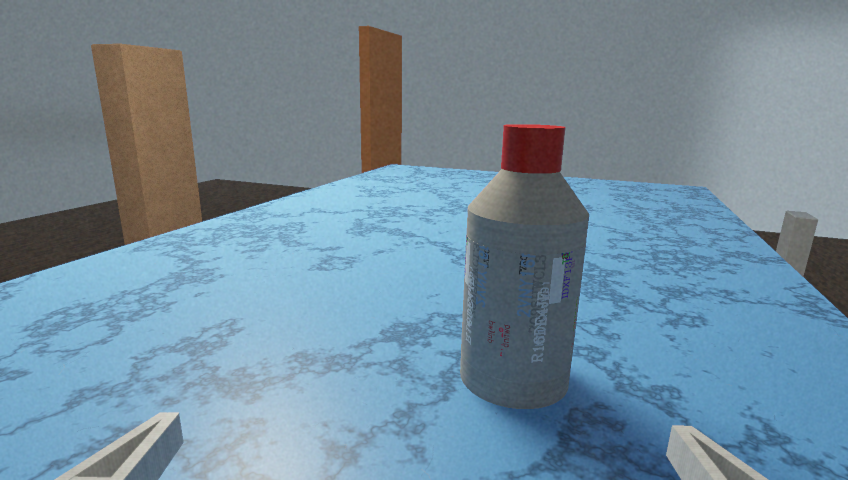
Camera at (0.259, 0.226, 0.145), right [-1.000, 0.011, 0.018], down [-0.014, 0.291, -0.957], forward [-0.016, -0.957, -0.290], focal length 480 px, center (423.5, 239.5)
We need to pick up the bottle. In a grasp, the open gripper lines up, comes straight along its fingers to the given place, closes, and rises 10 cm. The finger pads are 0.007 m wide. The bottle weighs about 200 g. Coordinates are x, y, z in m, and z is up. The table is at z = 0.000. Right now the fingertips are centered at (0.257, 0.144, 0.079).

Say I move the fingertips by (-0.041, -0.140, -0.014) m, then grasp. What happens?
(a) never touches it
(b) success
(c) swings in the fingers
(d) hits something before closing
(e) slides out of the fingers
b

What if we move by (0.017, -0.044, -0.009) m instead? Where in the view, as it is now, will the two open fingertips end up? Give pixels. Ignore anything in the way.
(197, 355) and (532, 363)

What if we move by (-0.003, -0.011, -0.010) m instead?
(224, 432) and (652, 443)
